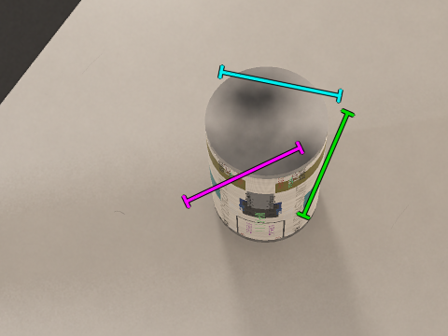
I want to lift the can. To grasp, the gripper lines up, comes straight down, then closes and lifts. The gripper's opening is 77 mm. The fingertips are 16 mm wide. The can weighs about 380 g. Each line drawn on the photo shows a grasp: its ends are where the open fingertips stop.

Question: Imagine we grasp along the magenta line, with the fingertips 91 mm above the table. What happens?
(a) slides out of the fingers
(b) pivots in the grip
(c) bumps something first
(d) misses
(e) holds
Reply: c
